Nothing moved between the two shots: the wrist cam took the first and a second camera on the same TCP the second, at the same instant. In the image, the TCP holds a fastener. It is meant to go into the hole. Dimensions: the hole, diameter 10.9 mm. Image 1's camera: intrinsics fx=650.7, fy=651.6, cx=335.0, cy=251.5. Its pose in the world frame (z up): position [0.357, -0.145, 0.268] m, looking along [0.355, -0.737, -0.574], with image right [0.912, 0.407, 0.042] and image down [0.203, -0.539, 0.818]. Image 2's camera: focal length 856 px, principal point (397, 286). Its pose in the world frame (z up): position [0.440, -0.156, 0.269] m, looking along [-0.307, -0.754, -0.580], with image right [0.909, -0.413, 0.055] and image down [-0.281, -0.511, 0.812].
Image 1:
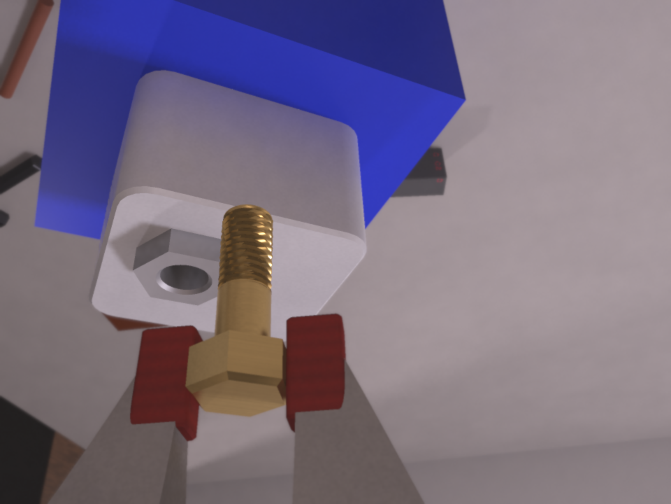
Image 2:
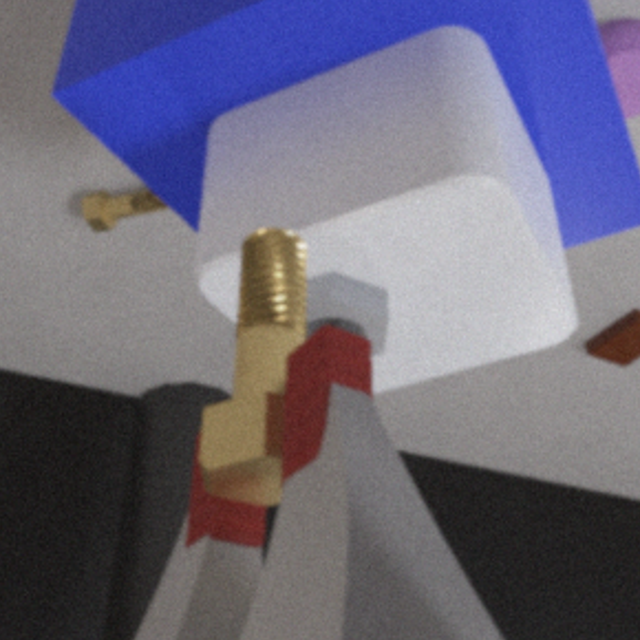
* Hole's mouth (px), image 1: (184, 280)
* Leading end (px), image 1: (247, 218)
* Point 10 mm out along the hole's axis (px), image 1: (179, 318)
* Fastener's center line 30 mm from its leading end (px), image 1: (241, 358)
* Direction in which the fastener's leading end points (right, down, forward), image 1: [-0.04, -0.82, 0.57]
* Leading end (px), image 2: (274, 246)
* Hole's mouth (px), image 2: (331, 336)
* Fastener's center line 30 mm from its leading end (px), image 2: (267, 428)
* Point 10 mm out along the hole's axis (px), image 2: (332, 385)
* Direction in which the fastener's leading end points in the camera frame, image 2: [-0.06, -0.81, 0.58]
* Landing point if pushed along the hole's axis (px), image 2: (274, 236)
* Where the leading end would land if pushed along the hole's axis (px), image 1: (248, 211)
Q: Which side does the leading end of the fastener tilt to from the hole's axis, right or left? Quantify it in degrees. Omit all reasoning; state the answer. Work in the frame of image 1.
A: 0°
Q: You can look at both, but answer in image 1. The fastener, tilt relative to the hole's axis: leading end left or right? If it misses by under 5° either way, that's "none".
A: none
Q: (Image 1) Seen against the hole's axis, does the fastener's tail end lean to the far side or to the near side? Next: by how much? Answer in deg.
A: 0°
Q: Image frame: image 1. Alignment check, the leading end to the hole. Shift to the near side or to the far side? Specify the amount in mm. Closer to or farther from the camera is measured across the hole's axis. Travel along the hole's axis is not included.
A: Far side, 27.1 mm
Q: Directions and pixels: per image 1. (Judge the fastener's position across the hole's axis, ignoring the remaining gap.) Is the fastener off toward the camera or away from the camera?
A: toward the camera
